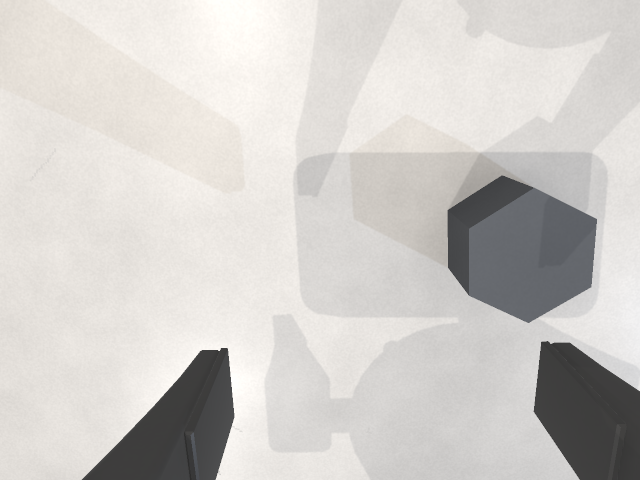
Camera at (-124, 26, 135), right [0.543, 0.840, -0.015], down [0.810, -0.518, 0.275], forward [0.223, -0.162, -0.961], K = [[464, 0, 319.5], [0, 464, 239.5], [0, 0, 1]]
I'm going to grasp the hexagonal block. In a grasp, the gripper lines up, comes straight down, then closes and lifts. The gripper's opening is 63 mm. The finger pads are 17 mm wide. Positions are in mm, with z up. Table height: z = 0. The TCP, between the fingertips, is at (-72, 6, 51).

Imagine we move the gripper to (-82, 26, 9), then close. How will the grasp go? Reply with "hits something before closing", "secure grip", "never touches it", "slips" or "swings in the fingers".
hits something before closing

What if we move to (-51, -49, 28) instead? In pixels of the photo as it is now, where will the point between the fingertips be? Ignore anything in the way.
(243, 477)
